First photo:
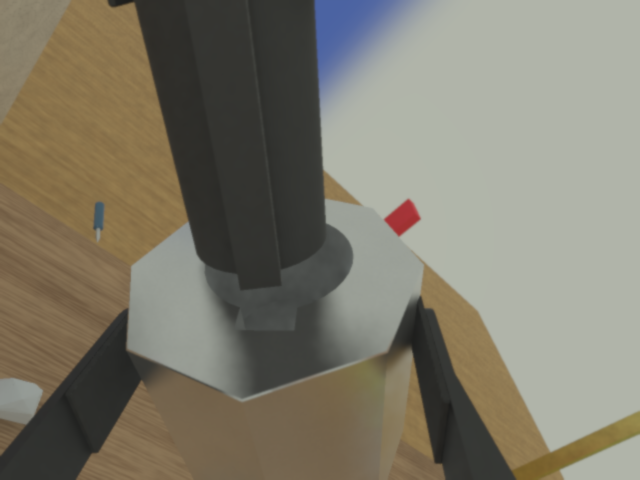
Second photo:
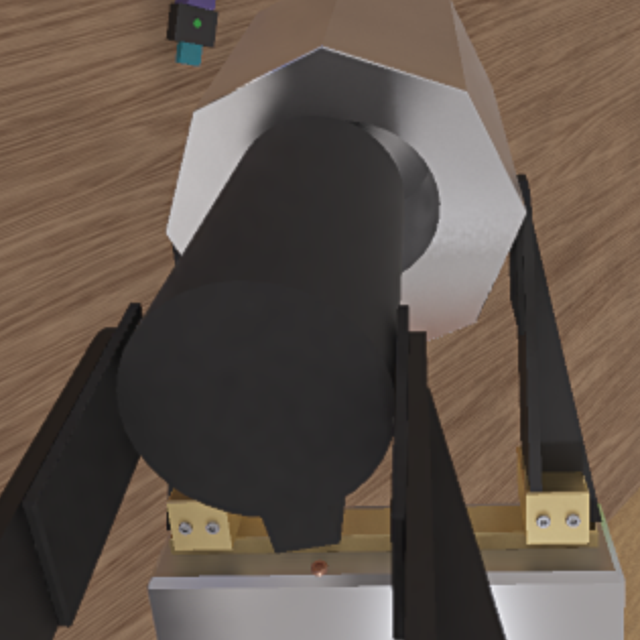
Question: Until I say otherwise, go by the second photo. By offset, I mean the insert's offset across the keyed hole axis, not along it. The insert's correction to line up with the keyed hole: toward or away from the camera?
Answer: Away
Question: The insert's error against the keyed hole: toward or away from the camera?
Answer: Toward
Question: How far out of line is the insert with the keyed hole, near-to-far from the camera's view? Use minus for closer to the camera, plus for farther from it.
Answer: -3.2 mm
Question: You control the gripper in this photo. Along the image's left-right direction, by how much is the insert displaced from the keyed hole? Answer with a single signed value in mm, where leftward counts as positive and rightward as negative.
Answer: +6.7 mm
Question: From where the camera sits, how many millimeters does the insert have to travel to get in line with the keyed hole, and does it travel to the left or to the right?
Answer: 6.7 mm, to the right
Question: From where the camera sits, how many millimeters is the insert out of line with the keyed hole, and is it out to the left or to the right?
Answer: 6.7 mm, to the left
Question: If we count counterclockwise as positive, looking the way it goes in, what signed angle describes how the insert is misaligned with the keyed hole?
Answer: 10°
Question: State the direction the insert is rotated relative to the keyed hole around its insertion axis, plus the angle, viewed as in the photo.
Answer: counterclockwise, 10°
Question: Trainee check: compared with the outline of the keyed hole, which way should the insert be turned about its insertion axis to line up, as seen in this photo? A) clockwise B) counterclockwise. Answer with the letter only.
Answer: A
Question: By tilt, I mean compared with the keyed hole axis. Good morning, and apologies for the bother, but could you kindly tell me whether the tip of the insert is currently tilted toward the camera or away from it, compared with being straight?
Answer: Away
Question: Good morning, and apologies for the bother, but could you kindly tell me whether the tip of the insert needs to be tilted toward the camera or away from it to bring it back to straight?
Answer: Toward
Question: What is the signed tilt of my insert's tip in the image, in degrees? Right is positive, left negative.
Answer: 2°
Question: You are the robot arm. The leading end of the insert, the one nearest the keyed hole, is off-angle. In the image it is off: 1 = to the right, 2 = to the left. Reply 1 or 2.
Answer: 1
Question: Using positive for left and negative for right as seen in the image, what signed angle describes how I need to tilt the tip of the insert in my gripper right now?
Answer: 2°
